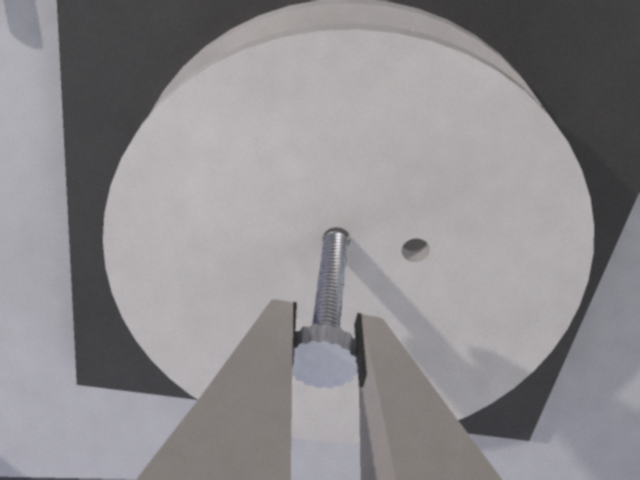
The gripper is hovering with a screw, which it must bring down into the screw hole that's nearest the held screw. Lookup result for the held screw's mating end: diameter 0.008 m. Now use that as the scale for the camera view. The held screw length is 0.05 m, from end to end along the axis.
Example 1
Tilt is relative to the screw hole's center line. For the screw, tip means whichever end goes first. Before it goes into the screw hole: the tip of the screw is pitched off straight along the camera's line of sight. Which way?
Toward the lens

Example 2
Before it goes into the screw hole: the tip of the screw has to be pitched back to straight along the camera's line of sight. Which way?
Away from the lens

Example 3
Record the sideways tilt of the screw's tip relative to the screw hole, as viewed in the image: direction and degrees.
Right, 4°
